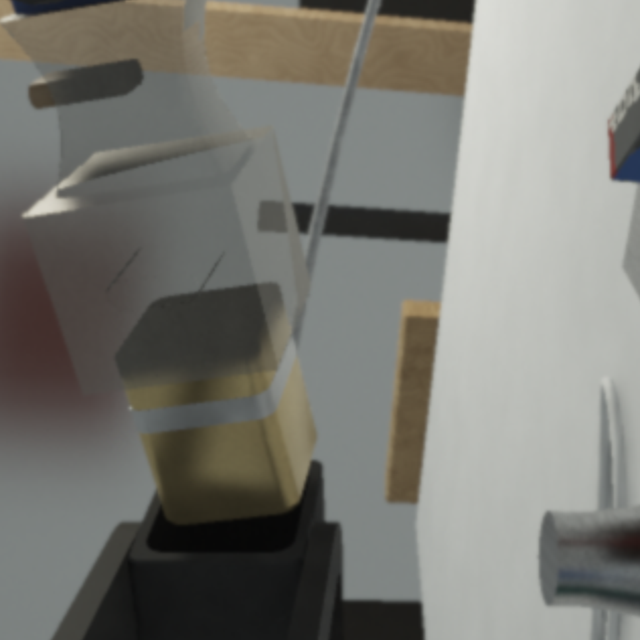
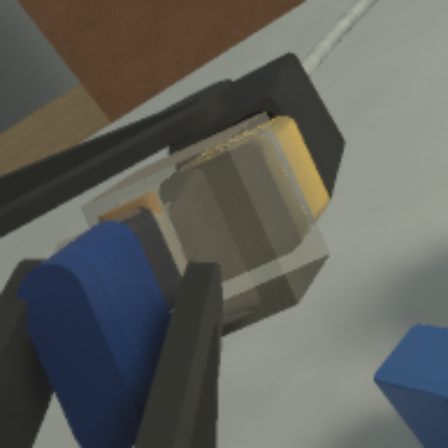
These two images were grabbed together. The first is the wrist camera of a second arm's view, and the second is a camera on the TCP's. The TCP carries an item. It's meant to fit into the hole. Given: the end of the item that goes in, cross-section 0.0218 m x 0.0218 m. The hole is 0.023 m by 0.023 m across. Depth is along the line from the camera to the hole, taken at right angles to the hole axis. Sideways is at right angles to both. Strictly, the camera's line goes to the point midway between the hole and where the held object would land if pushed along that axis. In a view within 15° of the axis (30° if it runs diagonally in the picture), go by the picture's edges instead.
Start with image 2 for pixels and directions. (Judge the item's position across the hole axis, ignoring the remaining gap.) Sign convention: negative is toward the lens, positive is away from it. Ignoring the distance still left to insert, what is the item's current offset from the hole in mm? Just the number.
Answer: -1.9
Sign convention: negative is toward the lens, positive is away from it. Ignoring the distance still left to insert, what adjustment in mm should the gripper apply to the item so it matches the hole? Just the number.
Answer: 1.9
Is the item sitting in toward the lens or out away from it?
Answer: in
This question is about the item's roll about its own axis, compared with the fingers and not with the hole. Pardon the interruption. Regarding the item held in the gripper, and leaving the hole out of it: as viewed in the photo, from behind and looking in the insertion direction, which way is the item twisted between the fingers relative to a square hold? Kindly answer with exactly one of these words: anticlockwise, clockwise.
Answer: anticlockwise
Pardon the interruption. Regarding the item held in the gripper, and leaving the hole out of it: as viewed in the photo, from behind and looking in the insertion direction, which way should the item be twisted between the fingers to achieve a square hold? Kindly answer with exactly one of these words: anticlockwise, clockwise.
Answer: clockwise
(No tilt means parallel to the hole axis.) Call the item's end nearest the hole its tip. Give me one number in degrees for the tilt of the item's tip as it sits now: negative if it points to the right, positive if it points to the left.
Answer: -7.9°
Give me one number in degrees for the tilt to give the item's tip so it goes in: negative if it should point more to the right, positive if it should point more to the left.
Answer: +7.9°
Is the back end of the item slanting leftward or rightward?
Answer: It slants leftward.
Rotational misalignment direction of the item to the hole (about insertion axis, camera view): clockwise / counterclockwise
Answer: clockwise
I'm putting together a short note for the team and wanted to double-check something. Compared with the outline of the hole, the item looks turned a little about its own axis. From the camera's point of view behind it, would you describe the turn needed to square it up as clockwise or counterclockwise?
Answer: Counterclockwise
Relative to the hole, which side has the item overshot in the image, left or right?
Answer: Right
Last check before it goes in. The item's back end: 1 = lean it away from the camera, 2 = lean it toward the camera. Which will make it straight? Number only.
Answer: 1
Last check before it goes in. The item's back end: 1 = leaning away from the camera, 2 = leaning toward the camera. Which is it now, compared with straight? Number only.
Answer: 2
